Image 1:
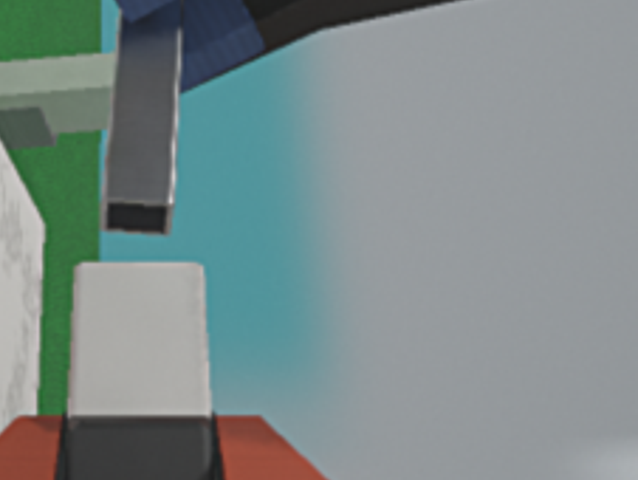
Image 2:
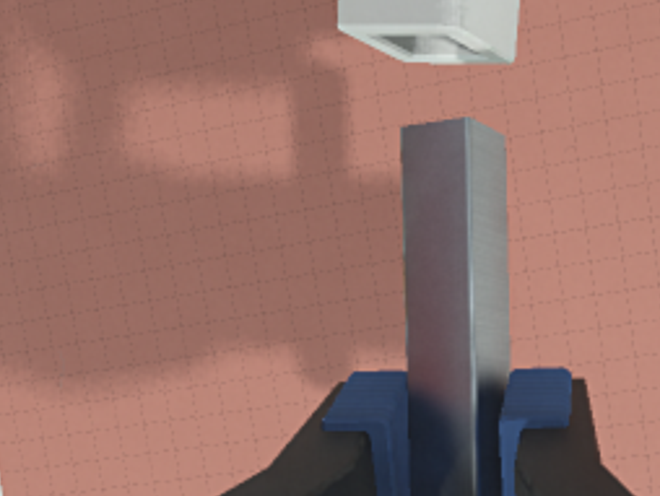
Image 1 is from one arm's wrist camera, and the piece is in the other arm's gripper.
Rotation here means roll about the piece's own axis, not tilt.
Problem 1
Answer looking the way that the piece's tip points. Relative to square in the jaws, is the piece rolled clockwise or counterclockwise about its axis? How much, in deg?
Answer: counterclockwise, 23 degrees
